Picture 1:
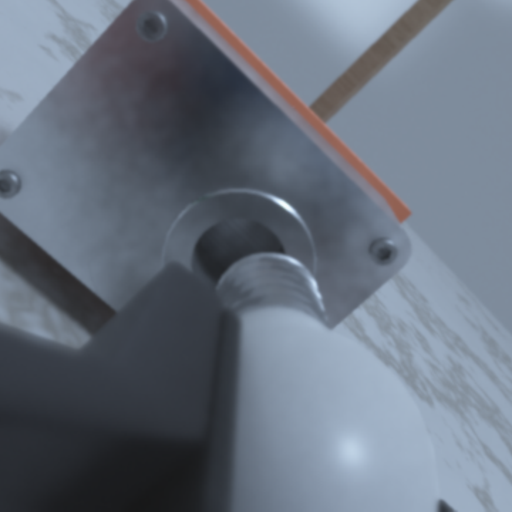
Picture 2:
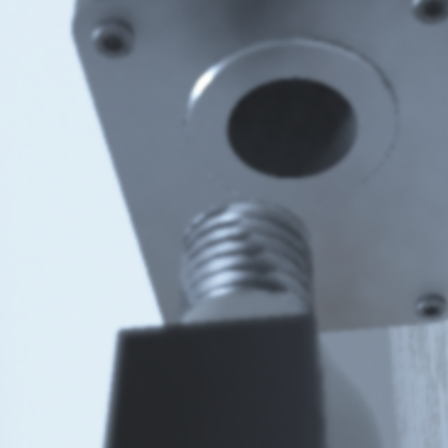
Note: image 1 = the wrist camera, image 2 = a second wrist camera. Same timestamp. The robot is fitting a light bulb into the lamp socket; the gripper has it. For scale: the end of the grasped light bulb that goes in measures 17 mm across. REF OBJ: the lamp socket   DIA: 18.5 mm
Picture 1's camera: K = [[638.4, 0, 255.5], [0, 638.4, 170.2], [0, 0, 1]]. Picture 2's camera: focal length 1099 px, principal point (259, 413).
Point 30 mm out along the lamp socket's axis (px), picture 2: (297, 296)
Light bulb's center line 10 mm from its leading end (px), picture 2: (247, 301)
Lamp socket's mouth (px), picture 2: (292, 130)
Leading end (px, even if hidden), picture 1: (266, 298)
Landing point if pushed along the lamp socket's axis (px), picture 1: (265, 246)
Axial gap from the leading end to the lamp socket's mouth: 22 mm
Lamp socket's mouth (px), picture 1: (239, 263)
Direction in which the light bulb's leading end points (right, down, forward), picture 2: [0.00, -0.78, 0.62]
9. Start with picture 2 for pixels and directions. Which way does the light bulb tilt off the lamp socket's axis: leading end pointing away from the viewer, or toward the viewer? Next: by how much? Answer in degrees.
Away, 5°
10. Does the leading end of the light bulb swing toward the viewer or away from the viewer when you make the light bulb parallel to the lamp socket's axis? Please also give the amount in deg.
Toward, 5°
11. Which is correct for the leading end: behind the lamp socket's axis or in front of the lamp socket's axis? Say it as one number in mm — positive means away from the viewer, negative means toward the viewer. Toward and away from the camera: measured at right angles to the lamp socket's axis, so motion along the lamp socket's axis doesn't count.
0
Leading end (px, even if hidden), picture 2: (247, 245)
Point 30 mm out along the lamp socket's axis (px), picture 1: (232, 345)
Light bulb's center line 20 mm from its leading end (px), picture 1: (275, 377)
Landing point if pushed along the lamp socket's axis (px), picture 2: (247, 129)
